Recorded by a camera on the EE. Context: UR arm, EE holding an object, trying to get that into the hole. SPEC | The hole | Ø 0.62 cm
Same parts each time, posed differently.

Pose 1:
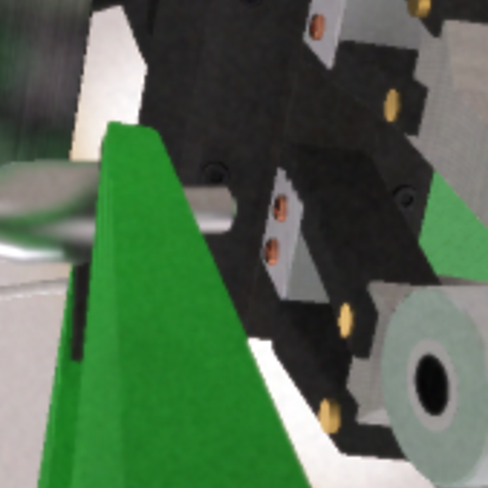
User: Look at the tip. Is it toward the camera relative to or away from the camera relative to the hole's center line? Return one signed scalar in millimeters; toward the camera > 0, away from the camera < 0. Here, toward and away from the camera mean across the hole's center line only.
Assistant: -24
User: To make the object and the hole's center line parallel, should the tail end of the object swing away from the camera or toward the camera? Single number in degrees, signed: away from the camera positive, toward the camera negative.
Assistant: -2.3
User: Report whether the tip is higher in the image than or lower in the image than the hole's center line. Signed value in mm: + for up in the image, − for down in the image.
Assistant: +19
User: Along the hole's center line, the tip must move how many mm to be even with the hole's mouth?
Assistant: 11 mm

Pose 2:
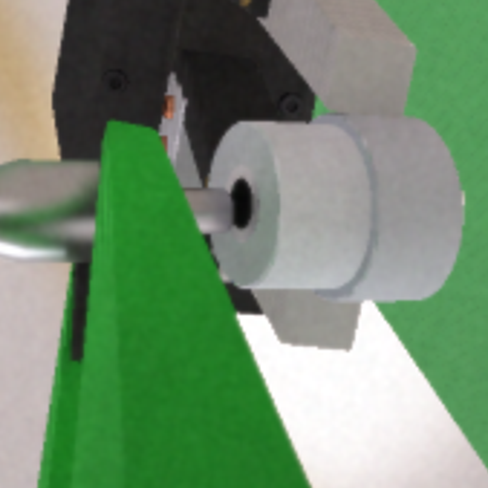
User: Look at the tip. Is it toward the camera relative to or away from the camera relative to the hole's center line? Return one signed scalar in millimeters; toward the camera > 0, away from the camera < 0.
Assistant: -3
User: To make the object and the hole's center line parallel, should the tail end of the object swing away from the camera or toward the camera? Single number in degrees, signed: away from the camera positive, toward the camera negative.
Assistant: -1.8
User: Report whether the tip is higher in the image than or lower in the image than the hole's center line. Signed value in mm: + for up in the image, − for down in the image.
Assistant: -1
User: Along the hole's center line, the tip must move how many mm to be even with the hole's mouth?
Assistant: 0 mm

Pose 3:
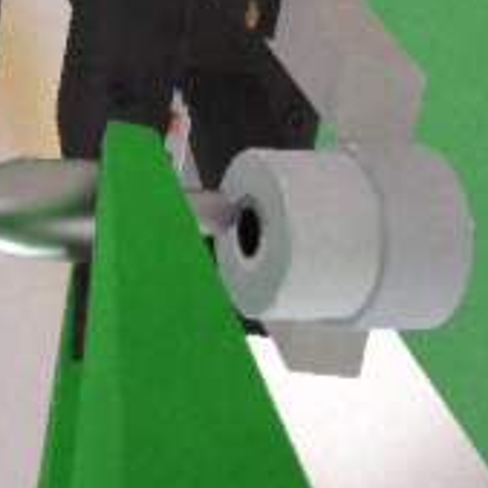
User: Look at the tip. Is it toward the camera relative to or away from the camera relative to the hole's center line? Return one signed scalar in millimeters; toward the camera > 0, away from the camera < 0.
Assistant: -4
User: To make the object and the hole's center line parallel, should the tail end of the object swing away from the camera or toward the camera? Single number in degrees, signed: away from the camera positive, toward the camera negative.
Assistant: 0.0
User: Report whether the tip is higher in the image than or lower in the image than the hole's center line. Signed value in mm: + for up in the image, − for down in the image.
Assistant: +2
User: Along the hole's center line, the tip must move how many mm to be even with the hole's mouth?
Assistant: 1 mm
